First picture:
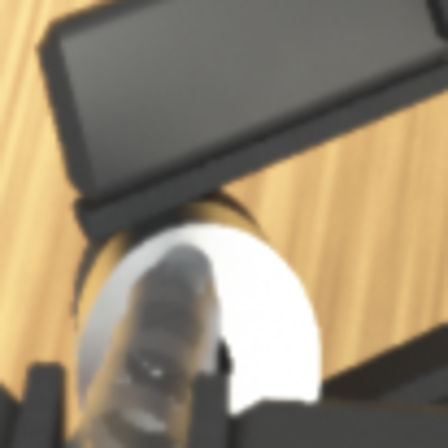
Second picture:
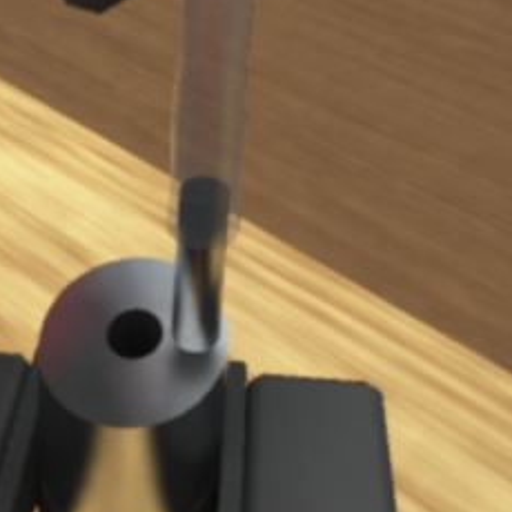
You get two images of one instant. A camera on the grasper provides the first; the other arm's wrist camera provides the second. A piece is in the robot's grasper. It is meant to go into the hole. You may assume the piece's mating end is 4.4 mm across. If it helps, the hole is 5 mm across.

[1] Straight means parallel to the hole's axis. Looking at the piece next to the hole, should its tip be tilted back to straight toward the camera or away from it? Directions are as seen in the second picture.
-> Its tip should be tilted back away from the camera.
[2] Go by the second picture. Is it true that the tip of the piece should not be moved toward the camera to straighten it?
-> Yes
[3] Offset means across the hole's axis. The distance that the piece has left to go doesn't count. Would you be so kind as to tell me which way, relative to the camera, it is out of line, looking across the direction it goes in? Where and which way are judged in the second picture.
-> Toward the camera
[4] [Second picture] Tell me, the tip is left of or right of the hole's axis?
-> right
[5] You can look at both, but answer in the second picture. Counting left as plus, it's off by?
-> -5 mm
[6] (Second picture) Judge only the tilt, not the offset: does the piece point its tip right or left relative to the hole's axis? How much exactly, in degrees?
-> left, 1.2°
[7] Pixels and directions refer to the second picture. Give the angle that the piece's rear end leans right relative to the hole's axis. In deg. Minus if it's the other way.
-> 1.2
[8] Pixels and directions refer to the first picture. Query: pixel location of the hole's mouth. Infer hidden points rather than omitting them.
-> (198, 367)
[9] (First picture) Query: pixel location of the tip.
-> (185, 279)
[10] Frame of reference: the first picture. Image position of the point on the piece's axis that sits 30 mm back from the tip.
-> (139, 428)
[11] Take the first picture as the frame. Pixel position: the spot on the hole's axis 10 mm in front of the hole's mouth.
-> (211, 407)
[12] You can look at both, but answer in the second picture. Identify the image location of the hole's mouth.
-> (134, 333)
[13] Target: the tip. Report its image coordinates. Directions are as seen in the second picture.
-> (195, 333)
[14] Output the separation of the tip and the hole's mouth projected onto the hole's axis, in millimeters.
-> 1 mm
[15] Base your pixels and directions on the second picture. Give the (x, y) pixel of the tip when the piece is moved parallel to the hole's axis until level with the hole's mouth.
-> (195, 345)
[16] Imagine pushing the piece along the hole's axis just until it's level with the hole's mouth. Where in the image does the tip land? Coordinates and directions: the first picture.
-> (184, 276)
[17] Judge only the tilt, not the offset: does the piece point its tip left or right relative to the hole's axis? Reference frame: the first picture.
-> right
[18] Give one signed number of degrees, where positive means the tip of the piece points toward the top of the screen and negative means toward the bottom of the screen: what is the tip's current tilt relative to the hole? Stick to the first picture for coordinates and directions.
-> 2.6
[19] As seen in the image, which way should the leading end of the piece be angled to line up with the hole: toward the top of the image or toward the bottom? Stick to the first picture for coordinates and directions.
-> bottom
